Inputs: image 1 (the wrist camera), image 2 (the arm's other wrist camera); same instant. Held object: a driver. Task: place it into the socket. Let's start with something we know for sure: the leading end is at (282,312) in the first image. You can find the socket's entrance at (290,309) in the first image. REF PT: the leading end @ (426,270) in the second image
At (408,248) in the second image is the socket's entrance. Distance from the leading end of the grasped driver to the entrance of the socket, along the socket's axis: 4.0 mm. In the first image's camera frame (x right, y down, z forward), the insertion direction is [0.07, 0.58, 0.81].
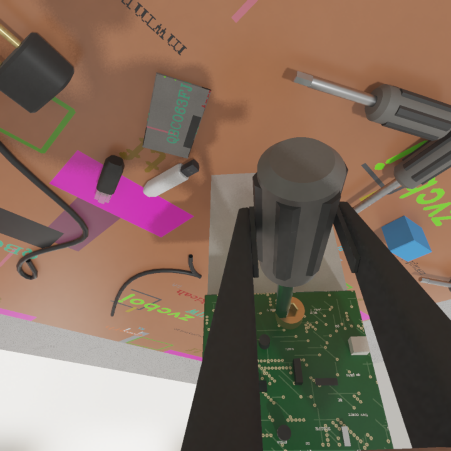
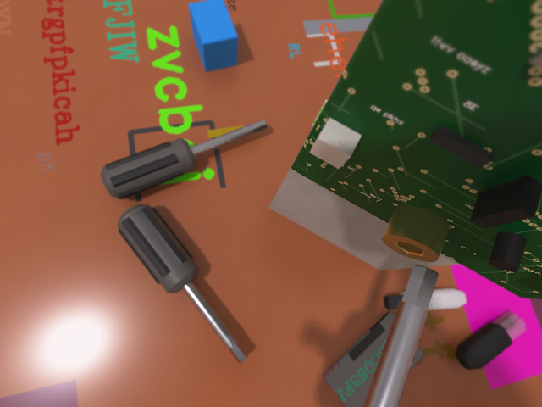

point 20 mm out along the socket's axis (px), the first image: (294,293)
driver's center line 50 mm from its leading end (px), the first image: (288,266)
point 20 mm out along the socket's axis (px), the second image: (380,319)
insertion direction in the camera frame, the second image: [0.47, -0.84, 0.27]
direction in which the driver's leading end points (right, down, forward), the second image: [0.45, -0.85, 0.29]
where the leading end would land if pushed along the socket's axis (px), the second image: (431,256)
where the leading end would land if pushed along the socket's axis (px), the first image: (281,315)
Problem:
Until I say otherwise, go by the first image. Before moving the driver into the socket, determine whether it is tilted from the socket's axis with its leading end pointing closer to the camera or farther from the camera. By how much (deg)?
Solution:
farther, 1 deg
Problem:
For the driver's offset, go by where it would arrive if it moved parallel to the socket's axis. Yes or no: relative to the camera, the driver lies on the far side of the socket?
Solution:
No
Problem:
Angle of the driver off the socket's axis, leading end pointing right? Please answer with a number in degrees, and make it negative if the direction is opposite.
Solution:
+1
